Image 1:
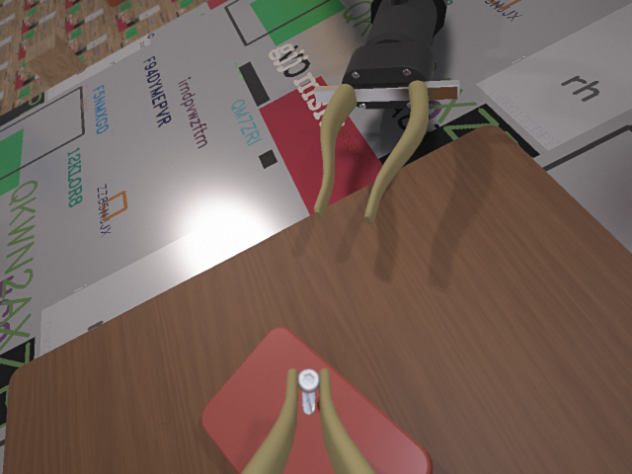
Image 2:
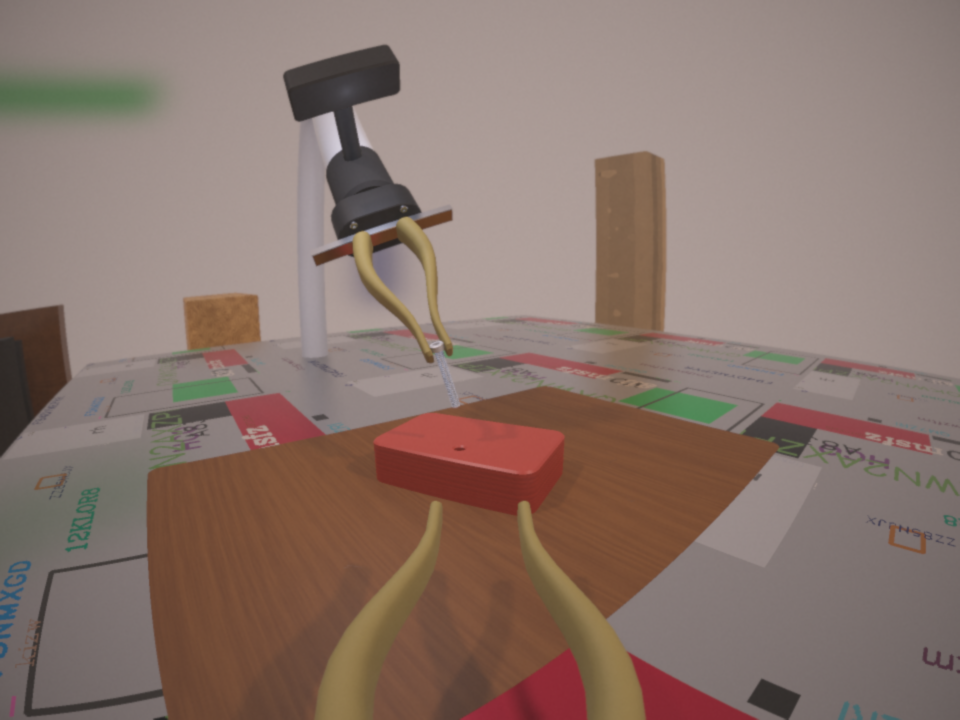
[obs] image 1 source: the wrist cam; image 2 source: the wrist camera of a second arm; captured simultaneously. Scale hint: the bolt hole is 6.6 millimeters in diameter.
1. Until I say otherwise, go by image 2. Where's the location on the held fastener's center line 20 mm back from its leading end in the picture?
(445, 374)

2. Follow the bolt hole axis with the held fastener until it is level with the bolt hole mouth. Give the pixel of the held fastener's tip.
(457, 444)

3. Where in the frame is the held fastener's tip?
(456, 405)

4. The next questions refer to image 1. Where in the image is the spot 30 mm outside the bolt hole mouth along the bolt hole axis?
(303, 393)

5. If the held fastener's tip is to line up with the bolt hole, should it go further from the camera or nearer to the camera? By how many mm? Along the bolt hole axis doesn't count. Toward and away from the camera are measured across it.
2.4 mm further

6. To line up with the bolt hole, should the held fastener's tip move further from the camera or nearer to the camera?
further

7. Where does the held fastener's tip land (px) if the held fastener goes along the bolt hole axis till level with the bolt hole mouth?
(323, 415)

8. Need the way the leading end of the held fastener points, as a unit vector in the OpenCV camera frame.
[0.00, 0.61, 0.79]

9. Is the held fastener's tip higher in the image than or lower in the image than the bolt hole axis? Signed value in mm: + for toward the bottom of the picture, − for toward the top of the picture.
4.3

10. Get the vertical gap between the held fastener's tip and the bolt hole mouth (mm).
23.4

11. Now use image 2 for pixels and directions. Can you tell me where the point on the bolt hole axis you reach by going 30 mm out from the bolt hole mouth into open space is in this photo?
(458, 396)

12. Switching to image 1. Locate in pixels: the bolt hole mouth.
(322, 404)

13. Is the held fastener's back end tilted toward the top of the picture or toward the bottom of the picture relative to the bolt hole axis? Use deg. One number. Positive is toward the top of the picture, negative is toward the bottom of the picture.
14

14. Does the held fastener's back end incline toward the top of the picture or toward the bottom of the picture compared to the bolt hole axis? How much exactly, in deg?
14° up

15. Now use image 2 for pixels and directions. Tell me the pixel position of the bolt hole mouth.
(459, 447)

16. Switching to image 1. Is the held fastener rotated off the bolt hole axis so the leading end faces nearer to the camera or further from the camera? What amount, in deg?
13° further

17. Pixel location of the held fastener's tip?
(308, 408)

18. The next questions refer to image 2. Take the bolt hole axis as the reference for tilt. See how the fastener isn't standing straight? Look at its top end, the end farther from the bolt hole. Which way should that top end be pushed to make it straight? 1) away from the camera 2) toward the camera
1

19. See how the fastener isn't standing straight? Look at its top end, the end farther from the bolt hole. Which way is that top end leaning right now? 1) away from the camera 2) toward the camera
2
